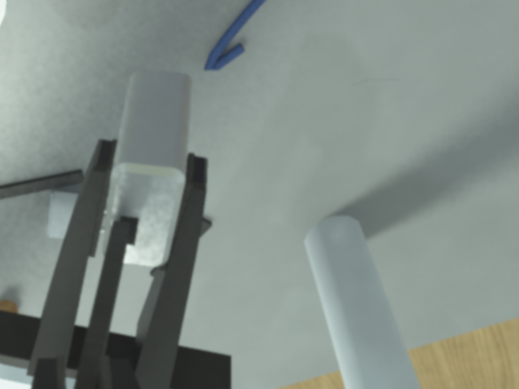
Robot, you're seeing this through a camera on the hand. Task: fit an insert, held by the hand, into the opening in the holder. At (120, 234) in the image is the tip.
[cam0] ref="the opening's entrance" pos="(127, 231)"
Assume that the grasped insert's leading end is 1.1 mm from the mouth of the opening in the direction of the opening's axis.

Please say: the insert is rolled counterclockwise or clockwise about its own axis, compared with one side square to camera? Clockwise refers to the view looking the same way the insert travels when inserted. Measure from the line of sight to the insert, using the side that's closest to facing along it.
Counterclockwise
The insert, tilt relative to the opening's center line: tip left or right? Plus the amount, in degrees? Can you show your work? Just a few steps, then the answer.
Tip at (120, 234)
50 mm back along its center line: (89, 374)
If it were straight, that would be at (97, 373)
The difference has a component of 7.8 px left
At about 4.32 px/mm, that's 7.8 / 4.32 = 1.8 mm
Its back end leans asin(1.8 / 50) = 2° that way, so its tip points right
Final answer: Right, 2°
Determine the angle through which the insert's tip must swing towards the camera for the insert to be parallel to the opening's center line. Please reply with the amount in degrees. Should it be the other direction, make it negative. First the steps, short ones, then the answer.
If it were straight, the insert would be seen about 40° from end-on
It's seen about 40° from end-on
Its back end leans 40 - 40 = 0°
Final answer: 0
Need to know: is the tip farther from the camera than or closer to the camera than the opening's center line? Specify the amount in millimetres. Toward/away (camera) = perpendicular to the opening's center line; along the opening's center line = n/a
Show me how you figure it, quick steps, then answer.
Tip at (120, 234), opening at (127, 231)
Gap along the axis ≈ 1.1 mm
Pushed straight in, it lands at (120, 232)
Its miss has a component of 2.0 px farther from the camera
Scale that way ≈ 2.86 px/mm
Offset = 2.0 / 2.86 = 0.7 mm
Final answer: Farther, 0.7 mm
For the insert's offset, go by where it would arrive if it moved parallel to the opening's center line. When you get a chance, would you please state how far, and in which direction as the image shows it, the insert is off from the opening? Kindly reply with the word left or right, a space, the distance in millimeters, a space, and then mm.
left 1.9 mm
